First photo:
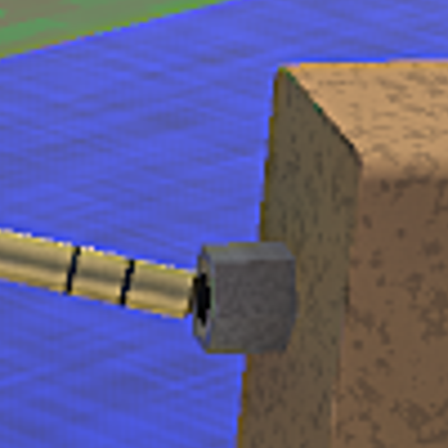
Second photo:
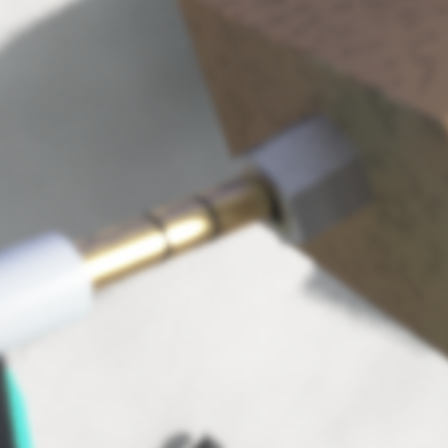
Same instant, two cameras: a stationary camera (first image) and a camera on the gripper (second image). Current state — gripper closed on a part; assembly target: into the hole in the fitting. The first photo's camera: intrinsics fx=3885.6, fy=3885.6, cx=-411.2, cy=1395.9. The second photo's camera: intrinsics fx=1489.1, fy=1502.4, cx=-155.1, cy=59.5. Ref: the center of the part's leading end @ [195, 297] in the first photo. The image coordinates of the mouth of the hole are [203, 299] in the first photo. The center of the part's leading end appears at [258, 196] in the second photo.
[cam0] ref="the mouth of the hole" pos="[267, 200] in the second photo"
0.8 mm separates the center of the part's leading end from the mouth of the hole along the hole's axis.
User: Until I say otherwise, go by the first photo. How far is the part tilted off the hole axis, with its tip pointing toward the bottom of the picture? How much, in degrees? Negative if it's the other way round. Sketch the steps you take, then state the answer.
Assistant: Tip at [195, 297]
20 mm back along its center line: [50, 265]
If it were straight, that would be at [49, 301]
The difference has a component of 36.4 px toward the top of the picture
At about 7.72 px/mm, that's 36.4 / 7.72 = 4.7 mm
Its tail end leans asin(4.7 / 20) = 14° that way, so its tip points toward the bottom of the picture
Final answer: +14
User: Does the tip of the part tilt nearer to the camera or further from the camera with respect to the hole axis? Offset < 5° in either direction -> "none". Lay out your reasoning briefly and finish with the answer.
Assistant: If it were straight, the part would be seen about 76° from end-on
It's seen about 88° from end-on
Its tail end leans 88 - 76 = 12° further from the camera, so its tip points nearer to the camera
Final answer: Nearer
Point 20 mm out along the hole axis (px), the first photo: [57, 303]
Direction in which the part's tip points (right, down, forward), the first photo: [0.97, 0.23, -0.04]
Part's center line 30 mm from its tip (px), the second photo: [64, 276]
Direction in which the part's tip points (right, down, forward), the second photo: [0.88, -0.28, 0.39]
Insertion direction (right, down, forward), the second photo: [0.87, -0.48, 0.14]
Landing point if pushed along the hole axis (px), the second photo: [264, 193]
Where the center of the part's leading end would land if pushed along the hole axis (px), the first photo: [201, 297]
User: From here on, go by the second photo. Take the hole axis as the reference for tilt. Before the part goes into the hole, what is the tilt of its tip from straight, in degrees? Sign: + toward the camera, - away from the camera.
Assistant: -17°
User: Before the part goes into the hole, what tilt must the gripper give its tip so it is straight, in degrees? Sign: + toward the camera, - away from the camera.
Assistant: +17°
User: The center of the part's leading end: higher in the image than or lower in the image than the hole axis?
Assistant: Higher
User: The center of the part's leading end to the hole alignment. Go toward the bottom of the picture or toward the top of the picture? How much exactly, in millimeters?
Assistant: Down, 1.0 mm
